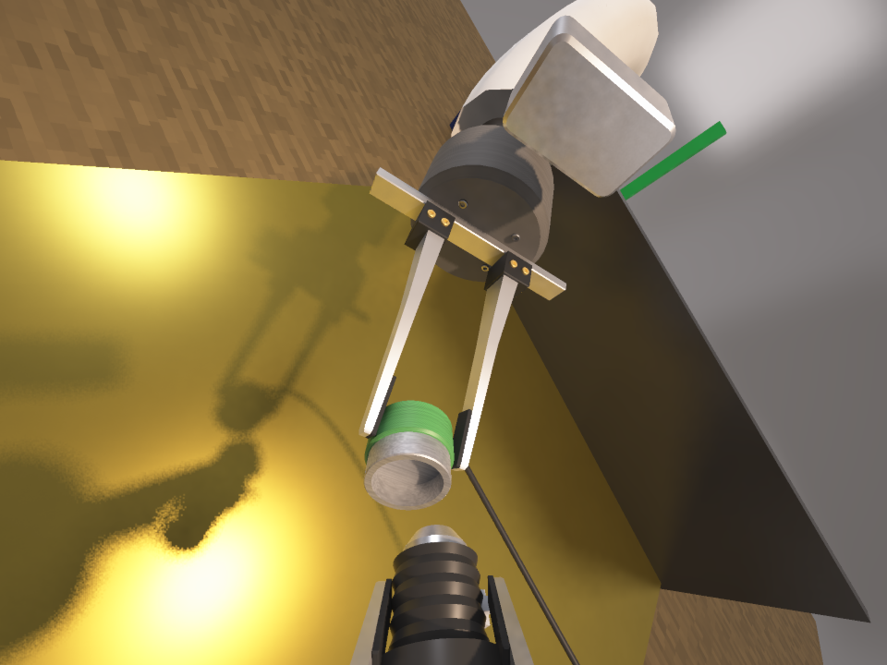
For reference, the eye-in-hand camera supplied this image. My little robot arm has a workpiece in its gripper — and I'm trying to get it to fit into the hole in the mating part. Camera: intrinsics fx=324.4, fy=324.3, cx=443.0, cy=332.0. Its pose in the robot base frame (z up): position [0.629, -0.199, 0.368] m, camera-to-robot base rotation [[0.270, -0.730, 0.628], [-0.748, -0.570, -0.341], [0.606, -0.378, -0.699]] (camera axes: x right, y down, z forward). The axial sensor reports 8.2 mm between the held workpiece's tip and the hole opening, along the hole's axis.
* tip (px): (434,535)
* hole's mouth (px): (407,484)
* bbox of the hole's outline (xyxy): [371, 459, 443, 506]
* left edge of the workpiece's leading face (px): (414,536)
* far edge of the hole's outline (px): (407,506)
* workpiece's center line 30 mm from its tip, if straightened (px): (434,651)
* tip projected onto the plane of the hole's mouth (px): (434,512)
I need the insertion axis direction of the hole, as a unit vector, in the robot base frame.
[0.90, 0.00, -0.44]
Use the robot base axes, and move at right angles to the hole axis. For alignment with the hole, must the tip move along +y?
yes
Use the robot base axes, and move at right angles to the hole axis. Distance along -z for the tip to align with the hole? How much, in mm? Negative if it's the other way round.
-5.8
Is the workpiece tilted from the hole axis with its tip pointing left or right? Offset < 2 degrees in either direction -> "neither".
left
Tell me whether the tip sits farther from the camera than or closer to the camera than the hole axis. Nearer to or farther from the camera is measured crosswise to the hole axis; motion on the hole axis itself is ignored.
farther
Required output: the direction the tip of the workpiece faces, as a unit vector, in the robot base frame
[0.90, 0.07, -0.43]
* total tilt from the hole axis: 4 degrees
